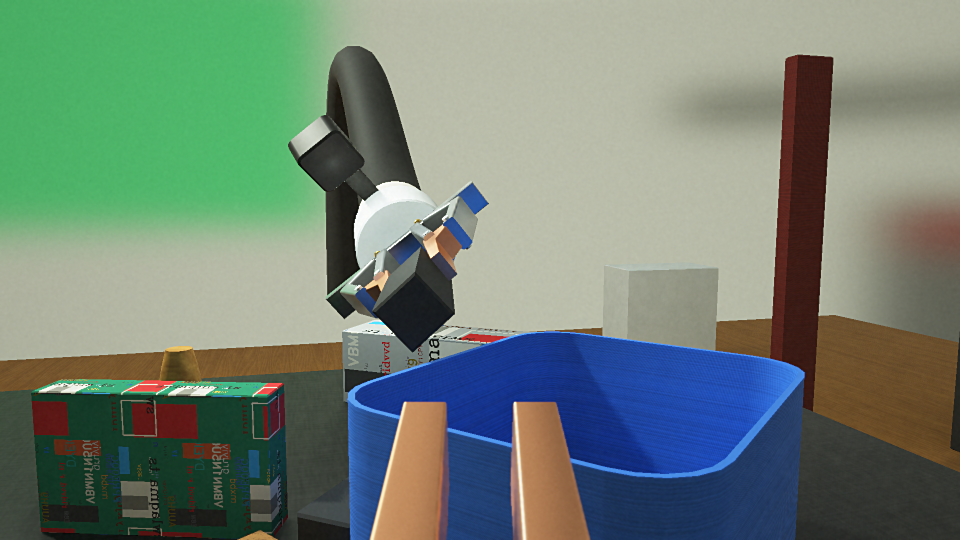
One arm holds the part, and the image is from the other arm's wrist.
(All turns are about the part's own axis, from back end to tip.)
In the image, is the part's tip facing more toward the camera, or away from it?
toward
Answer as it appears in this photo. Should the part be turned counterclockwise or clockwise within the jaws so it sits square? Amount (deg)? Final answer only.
4 degrees clockwise
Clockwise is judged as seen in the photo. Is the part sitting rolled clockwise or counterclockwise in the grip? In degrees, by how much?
4 degrees counterclockwise
